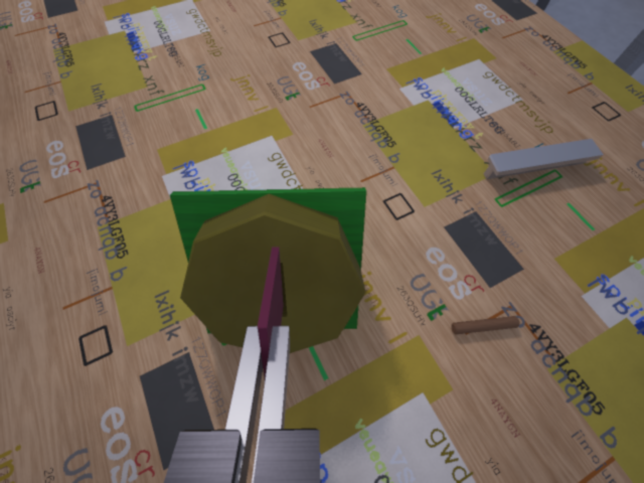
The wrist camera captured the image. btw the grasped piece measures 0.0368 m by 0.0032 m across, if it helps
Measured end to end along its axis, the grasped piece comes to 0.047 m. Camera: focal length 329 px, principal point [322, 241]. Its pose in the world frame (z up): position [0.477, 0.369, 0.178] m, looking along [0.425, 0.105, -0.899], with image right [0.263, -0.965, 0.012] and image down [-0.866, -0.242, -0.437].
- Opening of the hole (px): [281, 291]
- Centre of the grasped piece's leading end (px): [277, 277]
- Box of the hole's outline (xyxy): [274, 262, 287, 316]
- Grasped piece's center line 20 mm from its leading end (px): [273, 308]
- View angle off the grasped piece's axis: 41°
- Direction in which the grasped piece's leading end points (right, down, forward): [-0.02, -0.56, 0.83]
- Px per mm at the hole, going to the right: 1.9
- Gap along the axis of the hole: 10.3 mm
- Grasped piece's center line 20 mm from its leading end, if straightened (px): [274, 306]
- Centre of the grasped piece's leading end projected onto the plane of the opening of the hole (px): [279, 265]
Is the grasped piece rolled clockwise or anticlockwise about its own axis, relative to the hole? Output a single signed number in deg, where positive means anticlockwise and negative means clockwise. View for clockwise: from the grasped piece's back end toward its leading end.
-1
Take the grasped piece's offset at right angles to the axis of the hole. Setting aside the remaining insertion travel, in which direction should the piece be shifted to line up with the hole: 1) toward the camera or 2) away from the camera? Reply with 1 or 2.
2
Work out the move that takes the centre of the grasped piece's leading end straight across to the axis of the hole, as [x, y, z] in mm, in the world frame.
[-8.8, -2.4, -14.7]
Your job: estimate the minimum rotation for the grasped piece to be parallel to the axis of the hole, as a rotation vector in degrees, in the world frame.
[0, 2, 1]
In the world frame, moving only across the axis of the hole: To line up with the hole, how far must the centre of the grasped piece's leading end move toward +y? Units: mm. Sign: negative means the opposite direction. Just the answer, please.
-2.4
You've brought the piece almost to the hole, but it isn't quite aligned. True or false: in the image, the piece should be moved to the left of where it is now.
False
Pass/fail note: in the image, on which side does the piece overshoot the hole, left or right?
Left
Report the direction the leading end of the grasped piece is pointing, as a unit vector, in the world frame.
[0.83, 0.24, -0.50]
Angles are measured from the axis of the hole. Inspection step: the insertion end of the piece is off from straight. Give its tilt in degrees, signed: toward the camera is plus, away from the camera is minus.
2°
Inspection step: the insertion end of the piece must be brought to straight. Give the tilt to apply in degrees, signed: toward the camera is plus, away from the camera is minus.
-2°
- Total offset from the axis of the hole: 17.3 mm
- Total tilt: 2°
